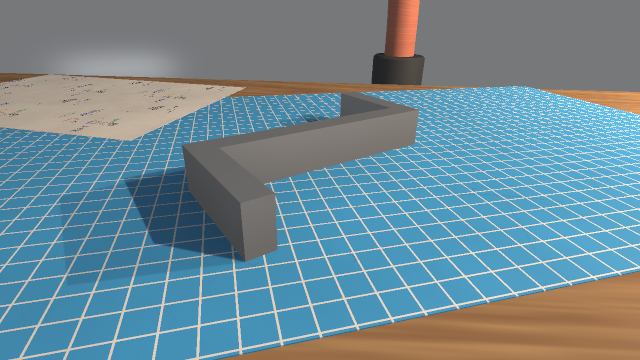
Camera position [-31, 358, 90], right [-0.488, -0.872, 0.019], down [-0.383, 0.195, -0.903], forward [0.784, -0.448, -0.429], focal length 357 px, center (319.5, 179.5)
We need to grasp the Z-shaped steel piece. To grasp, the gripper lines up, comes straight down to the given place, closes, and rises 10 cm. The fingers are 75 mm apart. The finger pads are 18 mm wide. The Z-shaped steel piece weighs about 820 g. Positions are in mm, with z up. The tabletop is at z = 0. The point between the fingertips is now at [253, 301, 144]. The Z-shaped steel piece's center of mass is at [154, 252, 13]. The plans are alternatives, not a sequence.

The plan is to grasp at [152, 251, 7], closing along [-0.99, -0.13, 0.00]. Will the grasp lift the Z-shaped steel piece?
Yes

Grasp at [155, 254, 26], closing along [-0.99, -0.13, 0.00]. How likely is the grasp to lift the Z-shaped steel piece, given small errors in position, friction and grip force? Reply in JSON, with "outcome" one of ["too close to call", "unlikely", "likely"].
{"outcome": "too close to call"}

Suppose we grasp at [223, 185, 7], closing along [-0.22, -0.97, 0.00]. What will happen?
It swings in the fingers, since they grip too far from its center of mass.

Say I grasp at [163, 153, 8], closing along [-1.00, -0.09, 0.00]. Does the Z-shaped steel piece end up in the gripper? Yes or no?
No

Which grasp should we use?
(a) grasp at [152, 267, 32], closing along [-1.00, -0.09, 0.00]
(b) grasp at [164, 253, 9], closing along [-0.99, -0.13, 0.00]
(b)
